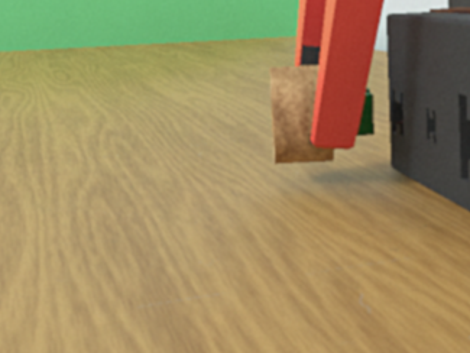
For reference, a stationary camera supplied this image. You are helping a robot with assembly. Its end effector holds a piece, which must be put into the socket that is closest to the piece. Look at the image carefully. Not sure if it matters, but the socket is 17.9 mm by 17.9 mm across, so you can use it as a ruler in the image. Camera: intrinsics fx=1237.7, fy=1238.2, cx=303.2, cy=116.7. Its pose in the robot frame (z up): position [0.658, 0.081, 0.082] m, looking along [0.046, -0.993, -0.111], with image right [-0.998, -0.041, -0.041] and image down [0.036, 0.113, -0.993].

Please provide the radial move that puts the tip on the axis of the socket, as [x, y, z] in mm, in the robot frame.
[0.4, -1.9, -1.5]
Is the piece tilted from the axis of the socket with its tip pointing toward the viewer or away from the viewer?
Toward
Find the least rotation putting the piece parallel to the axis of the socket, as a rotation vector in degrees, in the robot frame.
[0, 0, 8]
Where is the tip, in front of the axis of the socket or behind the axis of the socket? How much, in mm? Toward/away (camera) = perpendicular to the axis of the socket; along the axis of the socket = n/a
Can't tell exactly from this view: somewhere between 9 mm in front and 2 mm behind. A closer look or another angle would help.
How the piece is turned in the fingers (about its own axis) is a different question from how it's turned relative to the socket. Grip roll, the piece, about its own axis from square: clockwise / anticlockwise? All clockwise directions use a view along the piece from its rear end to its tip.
Anticlockwise
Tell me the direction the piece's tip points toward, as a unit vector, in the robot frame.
[-1.00, -0.09, 0.00]
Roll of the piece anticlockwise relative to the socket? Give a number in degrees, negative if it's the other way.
-4
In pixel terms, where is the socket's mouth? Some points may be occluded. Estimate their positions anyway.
(397, 112)
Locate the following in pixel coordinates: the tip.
(371, 111)
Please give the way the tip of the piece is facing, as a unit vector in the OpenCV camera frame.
[1.00, -0.04, 0.04]
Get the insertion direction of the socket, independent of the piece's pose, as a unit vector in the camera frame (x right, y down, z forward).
[0.98, -0.06, 0.18]
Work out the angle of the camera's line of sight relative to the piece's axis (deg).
84
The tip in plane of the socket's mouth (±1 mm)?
No
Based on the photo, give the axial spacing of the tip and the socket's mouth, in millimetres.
11
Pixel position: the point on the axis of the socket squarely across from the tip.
(370, 114)
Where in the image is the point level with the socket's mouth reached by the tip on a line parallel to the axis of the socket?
(398, 109)
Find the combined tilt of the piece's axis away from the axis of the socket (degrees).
8
